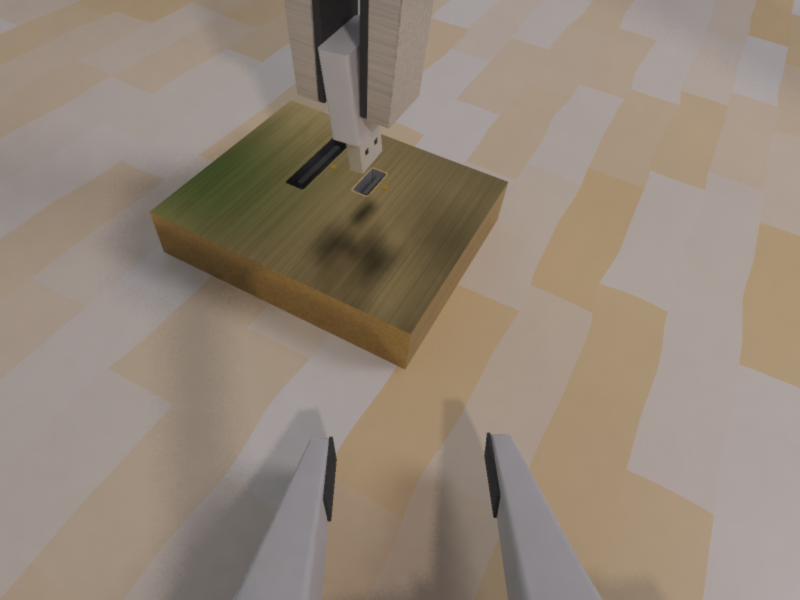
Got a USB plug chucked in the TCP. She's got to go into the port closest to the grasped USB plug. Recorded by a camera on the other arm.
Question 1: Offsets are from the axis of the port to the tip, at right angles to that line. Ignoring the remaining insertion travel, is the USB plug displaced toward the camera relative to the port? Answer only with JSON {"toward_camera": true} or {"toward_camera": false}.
{"toward_camera": true}
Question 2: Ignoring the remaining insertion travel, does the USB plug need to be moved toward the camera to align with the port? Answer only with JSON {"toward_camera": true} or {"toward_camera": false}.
{"toward_camera": false}
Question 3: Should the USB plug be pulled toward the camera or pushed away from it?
pushed
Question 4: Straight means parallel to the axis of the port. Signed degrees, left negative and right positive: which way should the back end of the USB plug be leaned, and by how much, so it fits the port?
+7°
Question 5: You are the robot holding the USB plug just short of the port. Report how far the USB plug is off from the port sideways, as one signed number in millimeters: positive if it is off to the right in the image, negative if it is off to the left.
-1.3 mm
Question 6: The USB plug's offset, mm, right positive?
-1.3 mm
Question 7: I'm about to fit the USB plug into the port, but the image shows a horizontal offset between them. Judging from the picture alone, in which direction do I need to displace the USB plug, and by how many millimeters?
Right, 1.3 mm.
